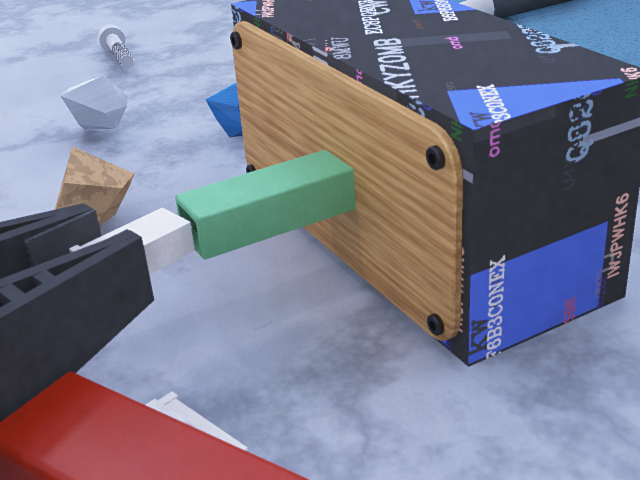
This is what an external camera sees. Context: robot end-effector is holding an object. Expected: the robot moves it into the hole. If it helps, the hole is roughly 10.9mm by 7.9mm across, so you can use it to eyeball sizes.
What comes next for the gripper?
Swing the object's back end 8° up in the image and 13° away from the camera, pivoting on its leading end. Shift the object 1.3 mm towards the camera. Then slide it straight in.
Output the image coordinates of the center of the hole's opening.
(188, 227)
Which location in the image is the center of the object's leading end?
(179, 228)
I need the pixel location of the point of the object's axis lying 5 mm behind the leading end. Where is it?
(161, 237)
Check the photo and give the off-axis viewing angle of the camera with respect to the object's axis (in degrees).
62°
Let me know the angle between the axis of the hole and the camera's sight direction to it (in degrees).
74°
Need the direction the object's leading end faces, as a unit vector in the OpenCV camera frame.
[0.71, -0.41, 0.58]
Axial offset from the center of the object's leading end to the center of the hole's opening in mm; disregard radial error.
1.8 mm
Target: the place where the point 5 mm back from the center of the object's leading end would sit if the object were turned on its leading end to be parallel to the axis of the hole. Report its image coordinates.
(159, 234)
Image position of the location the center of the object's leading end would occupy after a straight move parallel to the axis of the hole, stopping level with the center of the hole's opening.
(186, 226)
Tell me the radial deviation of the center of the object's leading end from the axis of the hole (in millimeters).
1.4 mm
